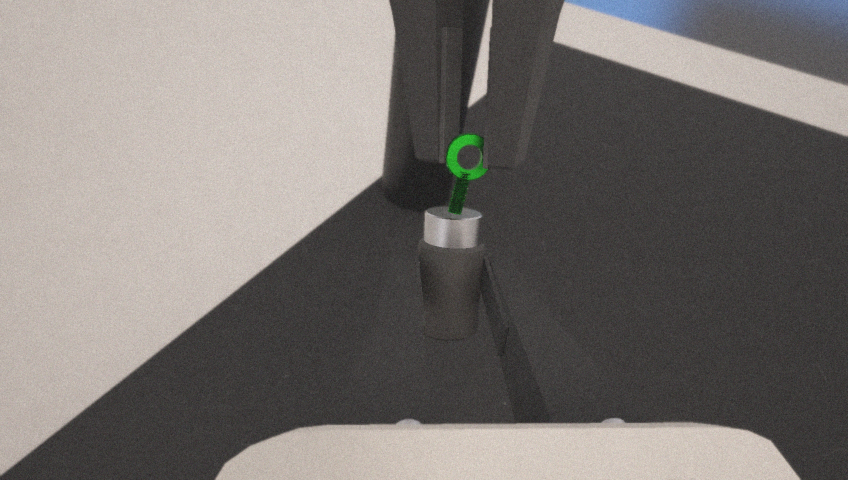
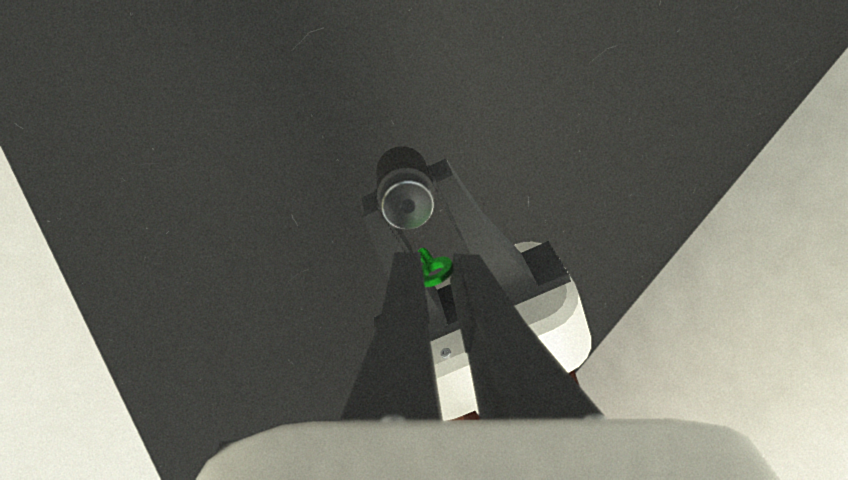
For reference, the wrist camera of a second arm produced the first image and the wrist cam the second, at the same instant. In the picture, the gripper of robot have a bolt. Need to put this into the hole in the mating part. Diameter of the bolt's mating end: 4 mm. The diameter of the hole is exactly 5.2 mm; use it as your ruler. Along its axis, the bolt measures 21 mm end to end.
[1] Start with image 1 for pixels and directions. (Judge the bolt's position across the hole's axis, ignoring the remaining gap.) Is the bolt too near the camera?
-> Yes

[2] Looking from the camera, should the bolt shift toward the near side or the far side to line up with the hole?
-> Far side

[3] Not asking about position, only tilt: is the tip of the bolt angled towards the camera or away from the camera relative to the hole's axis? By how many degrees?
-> towards, 1.1°

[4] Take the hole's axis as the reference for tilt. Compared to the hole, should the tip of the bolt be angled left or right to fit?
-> Right.

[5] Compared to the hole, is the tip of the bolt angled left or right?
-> Left.
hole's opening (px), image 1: (453, 212)
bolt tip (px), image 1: (454, 212)
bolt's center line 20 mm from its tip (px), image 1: (473, 139)
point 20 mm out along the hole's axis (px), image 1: (458, 145)
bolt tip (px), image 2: (422, 252)
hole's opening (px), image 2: (407, 206)
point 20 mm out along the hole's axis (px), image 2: (412, 231)
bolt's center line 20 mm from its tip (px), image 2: (439, 278)
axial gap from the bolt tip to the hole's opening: 3.5 mm
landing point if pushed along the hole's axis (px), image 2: (421, 248)
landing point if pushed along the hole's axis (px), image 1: (453, 225)

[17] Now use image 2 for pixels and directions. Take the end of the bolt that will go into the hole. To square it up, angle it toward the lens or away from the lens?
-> Toward the lens

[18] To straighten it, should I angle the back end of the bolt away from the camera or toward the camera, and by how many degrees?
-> Away from the camera, 2.2 degrees
